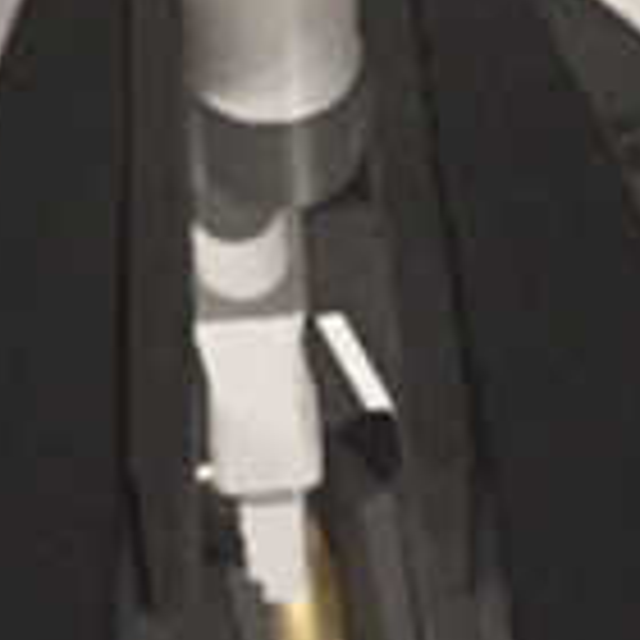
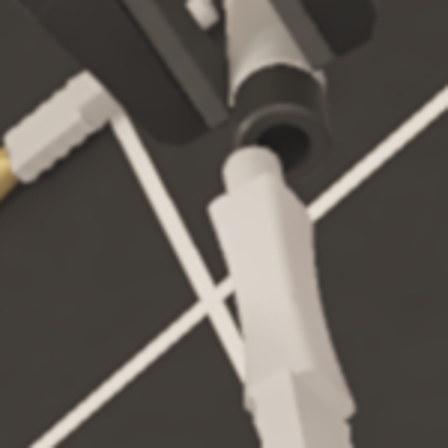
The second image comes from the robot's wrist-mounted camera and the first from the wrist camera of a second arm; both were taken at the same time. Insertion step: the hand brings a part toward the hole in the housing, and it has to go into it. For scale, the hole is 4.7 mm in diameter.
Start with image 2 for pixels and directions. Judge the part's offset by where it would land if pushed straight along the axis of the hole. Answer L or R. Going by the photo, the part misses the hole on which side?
L
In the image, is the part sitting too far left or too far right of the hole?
Left
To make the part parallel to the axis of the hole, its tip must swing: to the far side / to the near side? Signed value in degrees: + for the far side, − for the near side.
7.8
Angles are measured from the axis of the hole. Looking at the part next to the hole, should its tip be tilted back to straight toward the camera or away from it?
Its tip should be tilted back away from the camera.
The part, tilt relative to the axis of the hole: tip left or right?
left
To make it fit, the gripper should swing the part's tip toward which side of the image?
Right
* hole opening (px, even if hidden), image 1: [280, 154]
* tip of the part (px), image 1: [235, 206]
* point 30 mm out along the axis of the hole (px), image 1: [303, 506]
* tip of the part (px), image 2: [251, 167]
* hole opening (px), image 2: [283, 148]
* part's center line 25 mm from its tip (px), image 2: [300, 409]
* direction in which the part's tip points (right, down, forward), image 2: [-0.16, -0.84, 0.51]
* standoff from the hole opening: 2.2 mm
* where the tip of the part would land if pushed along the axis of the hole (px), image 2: [250, 150]
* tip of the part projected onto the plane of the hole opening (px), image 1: [232, 176]
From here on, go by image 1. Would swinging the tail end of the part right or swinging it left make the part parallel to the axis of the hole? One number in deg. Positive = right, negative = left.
-1.0
